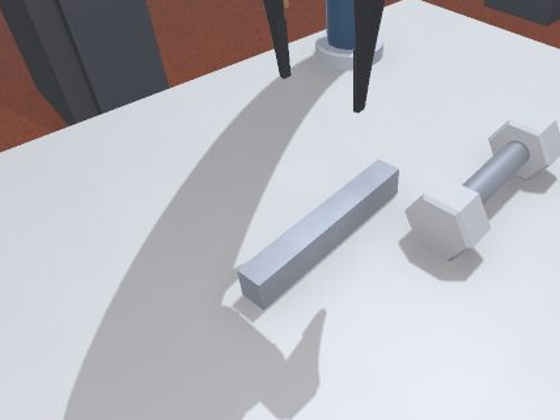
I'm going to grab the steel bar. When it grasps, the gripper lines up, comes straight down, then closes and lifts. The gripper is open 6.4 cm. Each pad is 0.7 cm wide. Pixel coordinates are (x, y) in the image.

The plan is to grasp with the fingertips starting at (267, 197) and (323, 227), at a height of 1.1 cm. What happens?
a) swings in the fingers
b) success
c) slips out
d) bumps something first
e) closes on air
d
